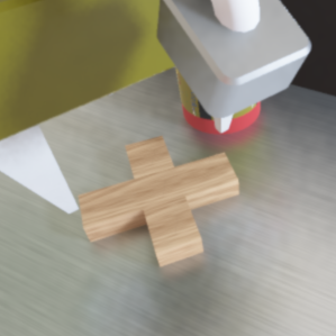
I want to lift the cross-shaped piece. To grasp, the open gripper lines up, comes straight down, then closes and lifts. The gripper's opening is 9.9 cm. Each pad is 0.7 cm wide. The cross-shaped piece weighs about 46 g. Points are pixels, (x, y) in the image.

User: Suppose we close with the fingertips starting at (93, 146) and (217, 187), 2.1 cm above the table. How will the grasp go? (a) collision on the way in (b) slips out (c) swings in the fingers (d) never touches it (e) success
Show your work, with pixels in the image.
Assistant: Way in: clear.
Between the pads: nothing. They close 0.5 cm short of it.
Answer: d
